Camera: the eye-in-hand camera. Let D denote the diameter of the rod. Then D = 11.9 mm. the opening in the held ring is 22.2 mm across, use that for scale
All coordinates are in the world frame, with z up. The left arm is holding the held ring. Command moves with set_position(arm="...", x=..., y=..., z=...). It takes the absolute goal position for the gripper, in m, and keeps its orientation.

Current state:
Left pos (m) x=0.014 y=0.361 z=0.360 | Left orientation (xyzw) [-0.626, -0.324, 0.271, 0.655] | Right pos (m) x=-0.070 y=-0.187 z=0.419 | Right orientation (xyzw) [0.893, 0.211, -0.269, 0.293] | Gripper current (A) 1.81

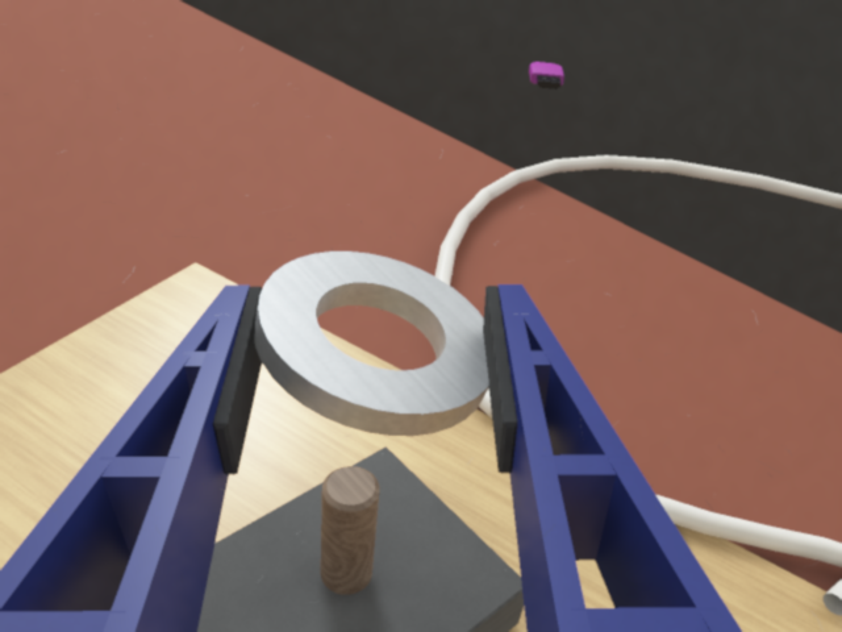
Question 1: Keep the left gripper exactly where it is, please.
set_position(arm="left", x=0.014, y=0.361, z=0.360)
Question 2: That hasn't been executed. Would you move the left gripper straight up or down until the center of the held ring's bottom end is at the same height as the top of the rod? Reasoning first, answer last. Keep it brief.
Now at x=0.014 y=0.361 z=0.360
Move by x=0.000 y=0.000 z=-0.042
x: 0.014 + 0.000 = 0.014
y: 0.361 + 0.000 = 0.361
z: 0.360 - 0.042 = 0.318
So: set_position(arm="left", x=0.014, y=0.361, z=0.318)
